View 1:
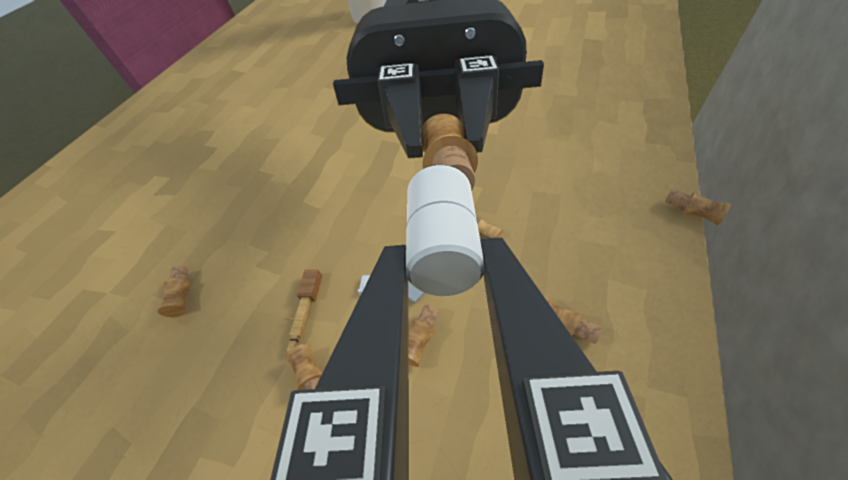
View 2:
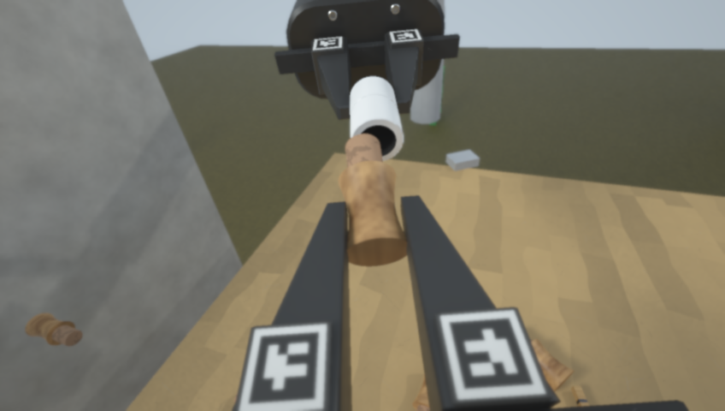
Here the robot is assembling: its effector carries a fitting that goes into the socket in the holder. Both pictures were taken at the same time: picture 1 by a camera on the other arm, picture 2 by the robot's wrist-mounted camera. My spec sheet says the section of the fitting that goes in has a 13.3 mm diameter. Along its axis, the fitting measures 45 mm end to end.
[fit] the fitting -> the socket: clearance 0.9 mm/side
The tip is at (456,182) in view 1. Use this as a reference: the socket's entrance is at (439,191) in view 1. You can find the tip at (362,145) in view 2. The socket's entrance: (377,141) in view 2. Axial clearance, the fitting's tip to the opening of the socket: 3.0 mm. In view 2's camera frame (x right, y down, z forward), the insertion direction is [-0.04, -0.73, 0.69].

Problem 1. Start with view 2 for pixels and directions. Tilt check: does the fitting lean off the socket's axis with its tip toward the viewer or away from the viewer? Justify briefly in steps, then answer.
Tip at (362,145)
30 mm back along its center line: (372,212)
If it were straight, that would be at (365,202)
The difference has a component of 12.0 px away from the viewer
At about 2.12 px/mm, that's 12.0 / 2.12 = 5.7 mm
Its tail end leans asin(5.7 / 30) = 11° that way, so its tip points toward the viewer
Answer: Toward
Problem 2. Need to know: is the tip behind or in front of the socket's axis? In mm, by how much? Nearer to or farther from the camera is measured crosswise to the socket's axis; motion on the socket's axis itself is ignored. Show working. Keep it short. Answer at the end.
View 2: tip at (362,145), socket at (377,141)
View 1: tip at (456,182), socket at (439,191)
Let g be the gap along the axis, d the offset away from view 2's camera, and s the offset to the right in view 2
s ≈ -5.9 mm
In view 2 it looks 0.8 mm out along the axis: 0.58 g + 0.82 d + 0.03 s = 0.8
In view 1 it looks 2.5 mm out along the axis: 0.61 g - 0.79 d + 0.01 s = 2.5
Solving: g = 3.0 mm, d = -0.9 mm
Answer: 0.9 mm in front
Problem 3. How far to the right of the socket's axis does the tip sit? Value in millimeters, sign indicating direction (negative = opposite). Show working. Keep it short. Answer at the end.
Tip at (362,145), socket at (377,141)
Gap along the axis ≈ 3.0 mm
Pushed straight in, it lands at (362,141)
Its miss has a component of 15.0 px to the left
Scale that way ≈ 2.57 px/mm
Offset = 15.0 / 2.57 = 5.8 mm
Answer: -5.8
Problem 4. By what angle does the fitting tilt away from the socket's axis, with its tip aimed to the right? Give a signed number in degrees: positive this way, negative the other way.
-3
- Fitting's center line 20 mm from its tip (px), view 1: (449,159)
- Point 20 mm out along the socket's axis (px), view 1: (436,158)
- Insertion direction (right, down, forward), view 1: [0.02, 0.71, -0.70]
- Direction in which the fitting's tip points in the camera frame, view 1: [0.06, 0.56, -0.83]
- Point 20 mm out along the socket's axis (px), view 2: (381,175)
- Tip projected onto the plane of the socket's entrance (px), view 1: (456,187)
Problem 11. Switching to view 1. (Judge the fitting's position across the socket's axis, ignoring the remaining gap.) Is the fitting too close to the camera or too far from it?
Too close
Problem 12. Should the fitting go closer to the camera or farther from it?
Farther
